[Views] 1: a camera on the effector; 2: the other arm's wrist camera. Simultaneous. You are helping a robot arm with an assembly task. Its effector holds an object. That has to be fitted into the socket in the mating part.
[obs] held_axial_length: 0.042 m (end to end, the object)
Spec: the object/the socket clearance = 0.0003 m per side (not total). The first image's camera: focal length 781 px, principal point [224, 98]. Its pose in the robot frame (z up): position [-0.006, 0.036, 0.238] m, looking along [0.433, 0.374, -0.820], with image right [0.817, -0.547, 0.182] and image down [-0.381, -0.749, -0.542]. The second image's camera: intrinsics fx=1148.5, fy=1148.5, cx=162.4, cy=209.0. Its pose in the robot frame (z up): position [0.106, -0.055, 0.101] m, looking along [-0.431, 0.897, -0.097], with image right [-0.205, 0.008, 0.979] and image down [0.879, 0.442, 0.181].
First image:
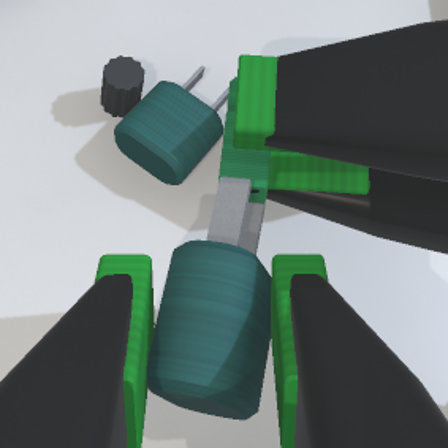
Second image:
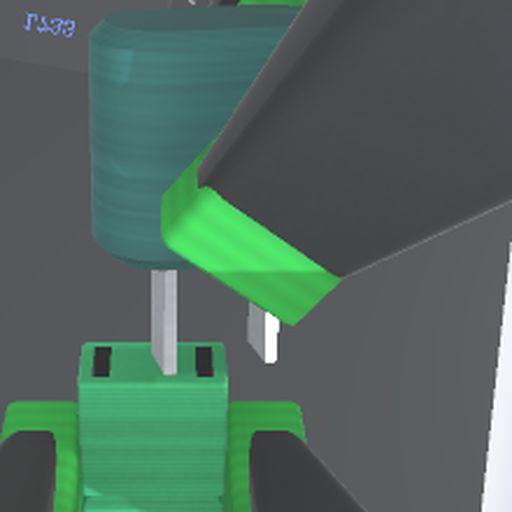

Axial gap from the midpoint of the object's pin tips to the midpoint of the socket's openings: 1 mm
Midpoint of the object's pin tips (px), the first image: [243, 190]
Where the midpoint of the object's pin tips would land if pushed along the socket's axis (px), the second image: [213, 363]
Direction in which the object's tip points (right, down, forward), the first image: [0.20, -0.87, 0.45]
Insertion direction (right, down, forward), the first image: [0.10, -0.88, 0.46]
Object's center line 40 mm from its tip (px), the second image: [218, 37]
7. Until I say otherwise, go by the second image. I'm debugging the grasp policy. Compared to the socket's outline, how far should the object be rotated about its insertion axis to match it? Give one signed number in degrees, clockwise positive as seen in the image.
15.3°
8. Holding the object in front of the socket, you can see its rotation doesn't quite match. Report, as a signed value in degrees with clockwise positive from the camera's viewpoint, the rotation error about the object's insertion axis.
-15.3 degrees
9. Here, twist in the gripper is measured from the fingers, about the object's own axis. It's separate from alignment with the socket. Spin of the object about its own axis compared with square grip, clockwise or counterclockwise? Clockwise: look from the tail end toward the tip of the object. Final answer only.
Counterclockwise
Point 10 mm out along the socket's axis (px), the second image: [152, 291]
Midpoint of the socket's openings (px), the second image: [153, 362]
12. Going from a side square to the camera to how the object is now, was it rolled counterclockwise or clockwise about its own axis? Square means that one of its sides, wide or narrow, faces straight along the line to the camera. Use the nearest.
Counterclockwise
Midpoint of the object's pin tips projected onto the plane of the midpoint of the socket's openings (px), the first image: [243, 188]
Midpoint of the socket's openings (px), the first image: [241, 200]
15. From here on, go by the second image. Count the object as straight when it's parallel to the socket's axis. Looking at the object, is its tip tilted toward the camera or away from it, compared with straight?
toward
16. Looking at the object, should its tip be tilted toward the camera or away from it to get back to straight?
away
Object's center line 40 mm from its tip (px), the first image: [203, 393]
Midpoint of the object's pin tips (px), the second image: [213, 359]
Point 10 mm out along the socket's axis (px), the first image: [237, 245]
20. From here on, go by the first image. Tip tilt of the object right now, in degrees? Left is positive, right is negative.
-5.3°
